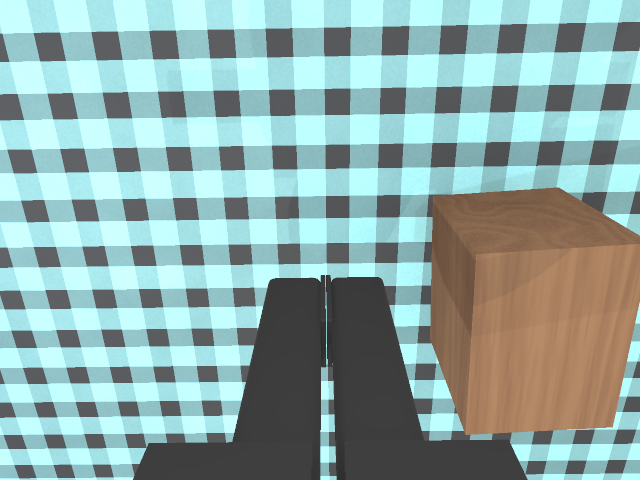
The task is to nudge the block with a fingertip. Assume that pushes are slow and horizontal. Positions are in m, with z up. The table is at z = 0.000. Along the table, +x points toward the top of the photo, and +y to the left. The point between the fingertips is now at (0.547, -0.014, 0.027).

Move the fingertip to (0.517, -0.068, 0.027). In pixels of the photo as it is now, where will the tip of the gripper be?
(506, 387)

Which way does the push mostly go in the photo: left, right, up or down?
right

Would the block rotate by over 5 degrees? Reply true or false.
true
